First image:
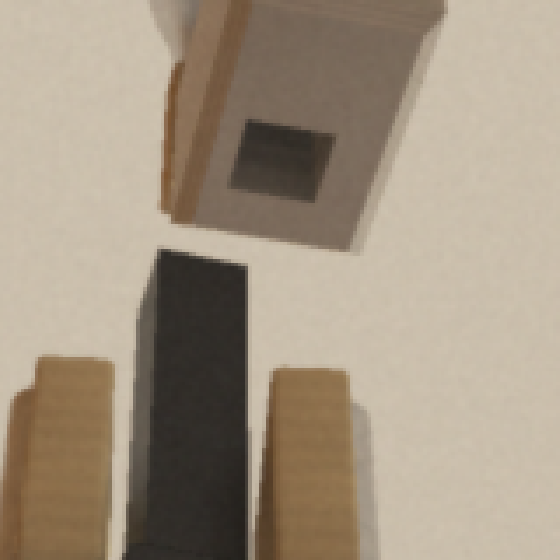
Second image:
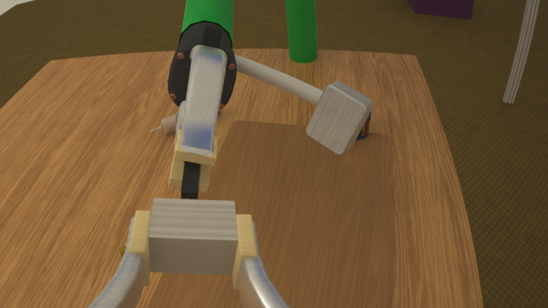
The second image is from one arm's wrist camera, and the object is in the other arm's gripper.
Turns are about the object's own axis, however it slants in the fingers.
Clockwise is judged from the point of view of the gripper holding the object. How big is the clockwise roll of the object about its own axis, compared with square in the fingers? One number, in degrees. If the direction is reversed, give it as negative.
11.6

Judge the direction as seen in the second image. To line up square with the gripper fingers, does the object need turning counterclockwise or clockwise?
clockwise
